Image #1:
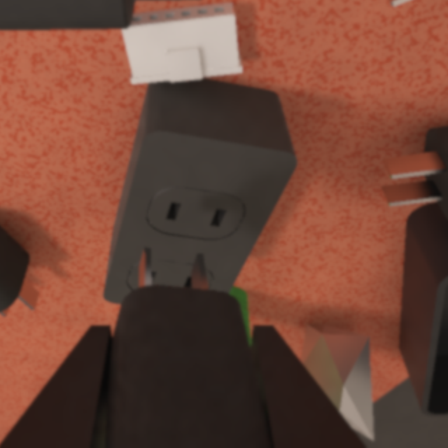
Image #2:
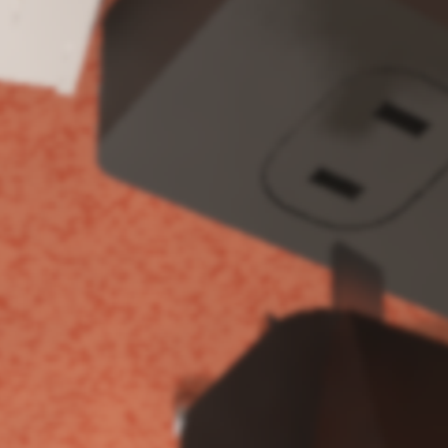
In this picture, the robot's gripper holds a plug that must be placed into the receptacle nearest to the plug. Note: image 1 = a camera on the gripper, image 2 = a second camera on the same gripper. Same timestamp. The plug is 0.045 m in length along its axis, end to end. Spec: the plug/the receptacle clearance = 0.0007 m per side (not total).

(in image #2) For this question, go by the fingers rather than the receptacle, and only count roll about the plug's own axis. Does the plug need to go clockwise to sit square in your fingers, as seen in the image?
No
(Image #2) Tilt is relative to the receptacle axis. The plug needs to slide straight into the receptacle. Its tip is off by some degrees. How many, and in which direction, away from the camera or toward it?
10.2 degrees, away from the camera.
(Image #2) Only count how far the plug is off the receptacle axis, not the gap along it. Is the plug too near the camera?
No
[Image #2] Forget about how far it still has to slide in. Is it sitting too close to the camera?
No
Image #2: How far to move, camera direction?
2.1 mm toward the camera.
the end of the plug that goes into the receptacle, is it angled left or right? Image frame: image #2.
right
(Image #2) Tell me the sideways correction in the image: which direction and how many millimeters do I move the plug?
Right, 8.5 mm
